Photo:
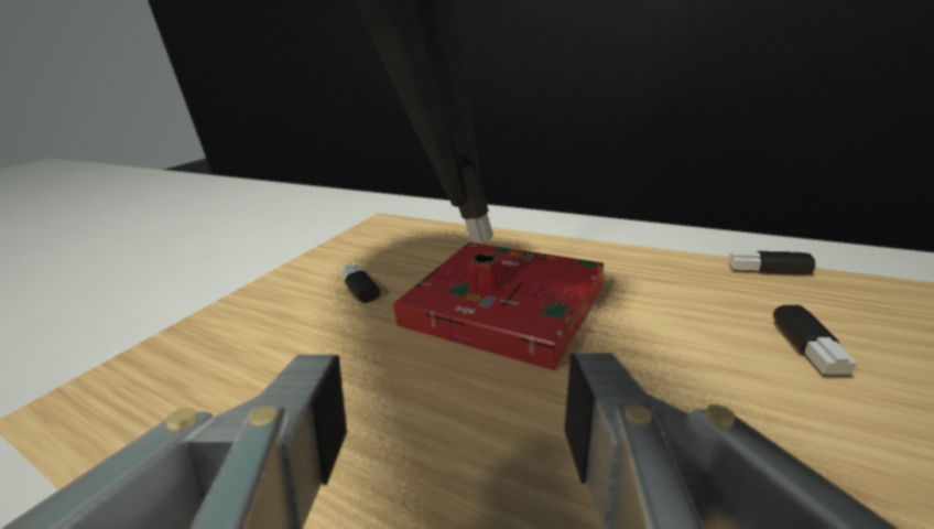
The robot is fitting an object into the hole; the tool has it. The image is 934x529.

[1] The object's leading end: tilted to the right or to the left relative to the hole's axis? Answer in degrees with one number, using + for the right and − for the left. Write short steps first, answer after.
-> Leading end at (482, 238)
30 mm back along its center line: (467, 189)
If it were straight, that would be at (478, 187)
The difference has a component of 10.5 px to the left
At about 1.84 px/mm, that's 10.5 / 1.84 = 5.7 mm
Its back end leans asin(5.7 / 30) = 11° that way, so its leading end points to the right
Answer: +11

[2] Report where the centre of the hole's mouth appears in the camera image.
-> (484, 258)

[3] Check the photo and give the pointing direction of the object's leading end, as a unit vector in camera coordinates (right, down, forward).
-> [0.28, 0.86, 0.43]

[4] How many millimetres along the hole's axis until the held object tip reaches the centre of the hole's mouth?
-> 12.7 mm

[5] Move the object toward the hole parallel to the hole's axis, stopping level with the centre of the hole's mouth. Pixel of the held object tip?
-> (484, 258)

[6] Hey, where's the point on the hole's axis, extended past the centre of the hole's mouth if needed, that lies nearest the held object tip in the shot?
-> (482, 238)
